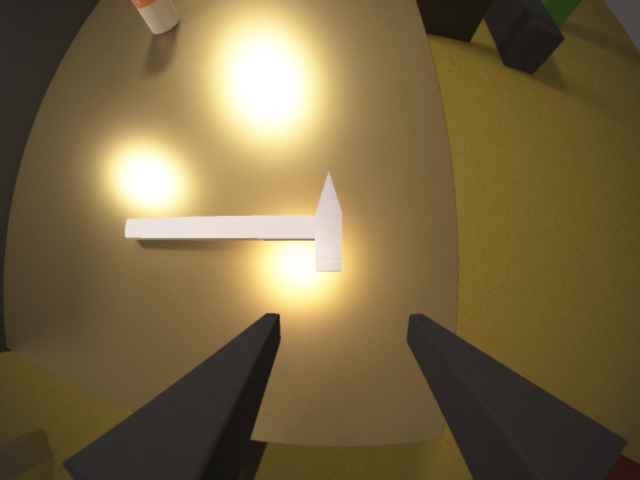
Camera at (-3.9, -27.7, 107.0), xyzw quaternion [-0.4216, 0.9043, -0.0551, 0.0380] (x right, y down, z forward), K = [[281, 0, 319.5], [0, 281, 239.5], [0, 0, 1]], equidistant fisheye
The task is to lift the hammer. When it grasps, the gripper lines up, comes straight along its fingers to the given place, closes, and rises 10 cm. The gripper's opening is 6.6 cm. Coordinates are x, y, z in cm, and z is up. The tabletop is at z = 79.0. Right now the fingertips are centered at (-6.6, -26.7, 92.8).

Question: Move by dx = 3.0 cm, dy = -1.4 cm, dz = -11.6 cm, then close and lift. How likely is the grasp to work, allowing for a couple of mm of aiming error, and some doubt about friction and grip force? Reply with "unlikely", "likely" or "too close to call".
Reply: too close to call

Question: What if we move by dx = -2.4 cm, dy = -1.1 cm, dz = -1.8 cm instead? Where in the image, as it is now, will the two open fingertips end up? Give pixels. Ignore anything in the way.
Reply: (327, 341) and (436, 337)

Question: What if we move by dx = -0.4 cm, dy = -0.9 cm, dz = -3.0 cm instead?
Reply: (302, 314) and (407, 314)

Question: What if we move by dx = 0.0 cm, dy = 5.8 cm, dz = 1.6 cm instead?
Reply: (192, 395) and (321, 410)

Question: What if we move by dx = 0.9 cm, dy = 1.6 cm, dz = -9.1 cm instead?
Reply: (276, 311) and (355, 313)
